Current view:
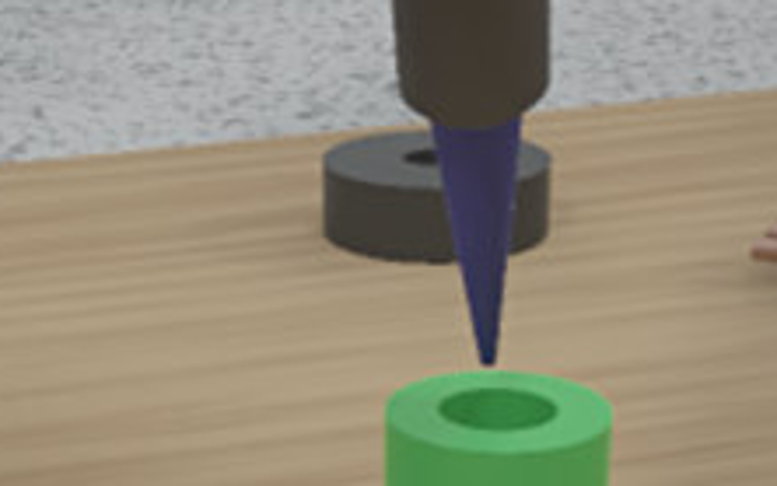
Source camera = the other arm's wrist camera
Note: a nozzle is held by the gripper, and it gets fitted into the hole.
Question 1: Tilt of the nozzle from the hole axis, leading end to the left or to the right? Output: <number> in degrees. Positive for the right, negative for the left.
3
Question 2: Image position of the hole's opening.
(498, 409)
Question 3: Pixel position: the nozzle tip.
(488, 361)
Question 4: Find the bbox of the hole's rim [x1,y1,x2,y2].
[437, 388, 558, 431]
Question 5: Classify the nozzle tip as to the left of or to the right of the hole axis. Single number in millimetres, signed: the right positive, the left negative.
-0.9
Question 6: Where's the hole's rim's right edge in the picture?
(559, 410)
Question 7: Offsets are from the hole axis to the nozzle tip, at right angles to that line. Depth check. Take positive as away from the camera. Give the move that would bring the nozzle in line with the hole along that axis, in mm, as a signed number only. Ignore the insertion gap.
-3.9
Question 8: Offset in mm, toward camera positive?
-3.9 mm
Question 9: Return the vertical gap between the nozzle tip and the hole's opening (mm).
2.7
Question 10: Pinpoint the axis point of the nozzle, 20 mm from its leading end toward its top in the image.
(478, 168)
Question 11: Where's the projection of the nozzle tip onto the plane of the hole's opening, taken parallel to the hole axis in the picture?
(487, 391)
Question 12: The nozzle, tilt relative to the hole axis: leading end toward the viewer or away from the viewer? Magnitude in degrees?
24 deg away
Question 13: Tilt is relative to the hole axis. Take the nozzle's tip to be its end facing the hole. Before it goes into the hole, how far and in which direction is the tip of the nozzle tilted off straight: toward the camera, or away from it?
24° away from the camera
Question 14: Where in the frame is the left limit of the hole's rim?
(437, 407)
